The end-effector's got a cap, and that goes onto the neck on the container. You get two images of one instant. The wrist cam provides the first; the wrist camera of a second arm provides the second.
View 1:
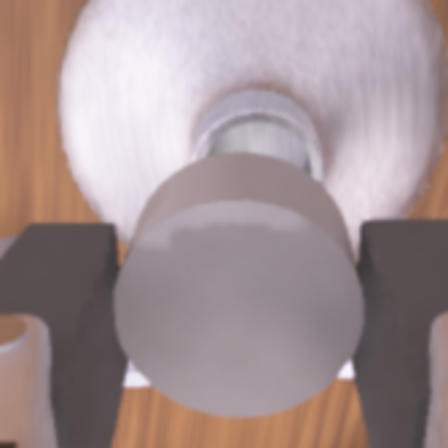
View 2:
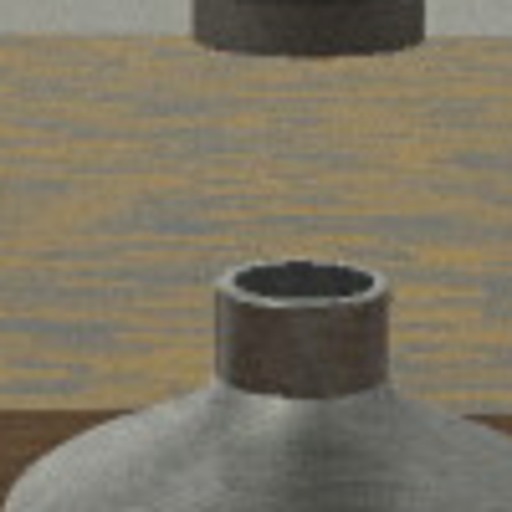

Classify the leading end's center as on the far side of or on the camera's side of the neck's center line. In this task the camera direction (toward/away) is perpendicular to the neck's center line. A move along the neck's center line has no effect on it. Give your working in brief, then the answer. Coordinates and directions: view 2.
View 2: leading end at (307, 40), neck at (303, 280)
View 1: leading end at (240, 255), neck at (257, 175)
Let g be the gap along the axis, d the offset away from view 2's camera, and s the offset to the right in view 2
s ≈ -0.1 mm
In view 2 it looks 26.3 mm out along the axis: 0.96 g + 0.27 d = 26.3
In view 1 it looks -2.5 mm across the axis (right is positive): -0.97 d + 0.23 s = -2.5
Solving: g = 26.7 mm, d = 2.6 mm
Final answer: far side
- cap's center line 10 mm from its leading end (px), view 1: (238, 296)
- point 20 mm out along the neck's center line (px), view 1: (261, 233)
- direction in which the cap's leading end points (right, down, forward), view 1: [0.04, -0.47, 0.88]
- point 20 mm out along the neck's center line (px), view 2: (307, 104)
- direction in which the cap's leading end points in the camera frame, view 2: [0.01, 0.95, 0.31]
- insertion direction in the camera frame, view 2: [0.00, 0.94, 0.34]
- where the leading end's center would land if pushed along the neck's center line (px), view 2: (302, 274)
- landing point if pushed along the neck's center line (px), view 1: (239, 173)

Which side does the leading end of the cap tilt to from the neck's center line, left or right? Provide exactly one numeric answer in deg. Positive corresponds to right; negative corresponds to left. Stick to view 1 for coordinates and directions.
2

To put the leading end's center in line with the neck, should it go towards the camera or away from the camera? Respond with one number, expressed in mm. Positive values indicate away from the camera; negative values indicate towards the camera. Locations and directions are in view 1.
0.4

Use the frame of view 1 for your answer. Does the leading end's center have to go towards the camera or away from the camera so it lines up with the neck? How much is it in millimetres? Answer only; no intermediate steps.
0.4 mm away
